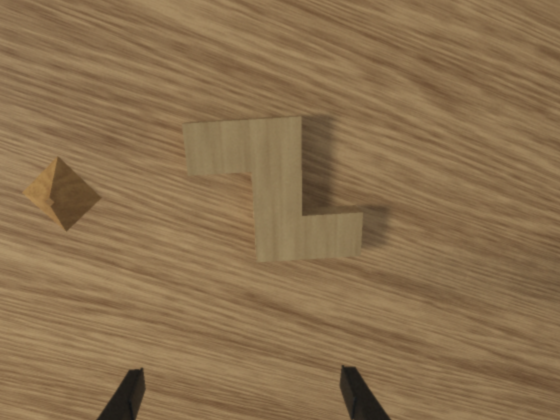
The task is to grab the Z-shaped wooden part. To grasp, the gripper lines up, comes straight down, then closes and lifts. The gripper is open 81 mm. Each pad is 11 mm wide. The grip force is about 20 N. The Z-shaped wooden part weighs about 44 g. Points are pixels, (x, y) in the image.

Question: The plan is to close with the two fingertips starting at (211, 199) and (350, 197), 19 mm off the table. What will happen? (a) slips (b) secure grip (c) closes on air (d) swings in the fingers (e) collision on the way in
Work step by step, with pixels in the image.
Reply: Way in: clear.
Between the pads: nothing. They close 3 mm short of it.
Answer: c
